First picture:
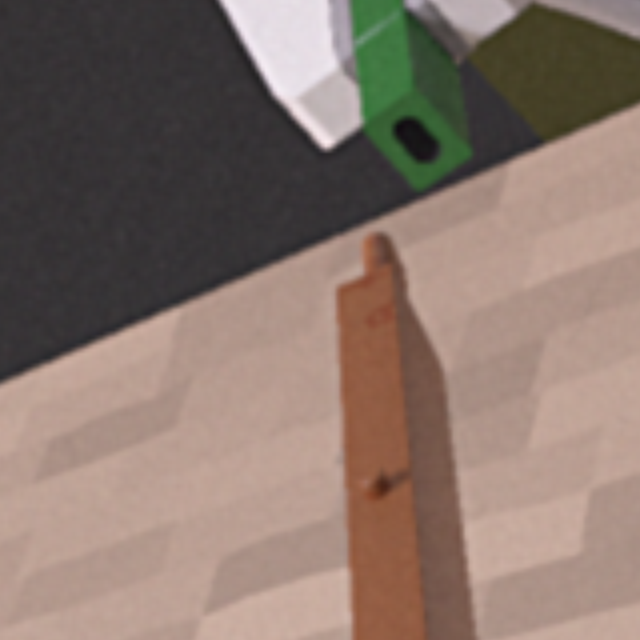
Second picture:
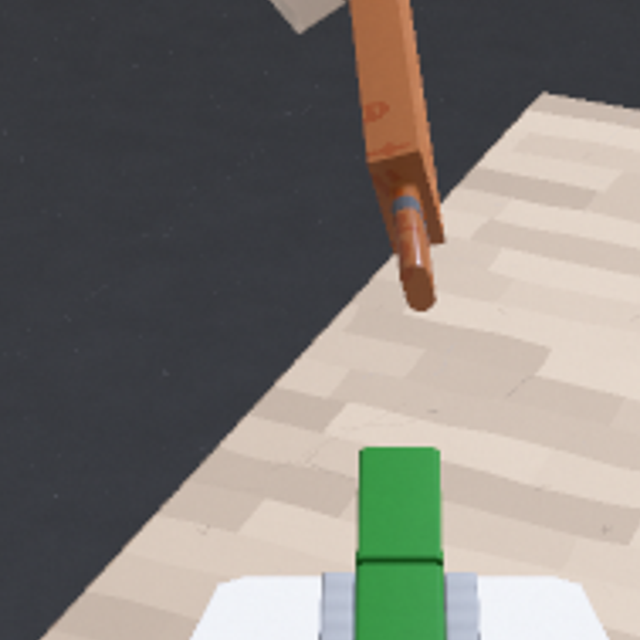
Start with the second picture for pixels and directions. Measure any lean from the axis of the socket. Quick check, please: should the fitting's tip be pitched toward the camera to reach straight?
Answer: Yes

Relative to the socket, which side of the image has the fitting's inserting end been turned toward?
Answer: Right

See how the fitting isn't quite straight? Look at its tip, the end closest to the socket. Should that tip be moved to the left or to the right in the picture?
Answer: Left

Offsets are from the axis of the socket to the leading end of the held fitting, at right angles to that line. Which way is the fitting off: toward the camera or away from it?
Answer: Toward the camera, 3.8 mm.

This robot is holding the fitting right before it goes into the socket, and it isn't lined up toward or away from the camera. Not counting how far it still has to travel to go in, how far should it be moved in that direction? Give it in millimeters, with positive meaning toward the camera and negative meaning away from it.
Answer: -3.8 mm

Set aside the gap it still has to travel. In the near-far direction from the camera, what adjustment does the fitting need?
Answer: Move it farther from the camera.

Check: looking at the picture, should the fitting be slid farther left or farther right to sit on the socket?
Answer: Farther left

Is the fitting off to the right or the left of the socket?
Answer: It's off to the right.
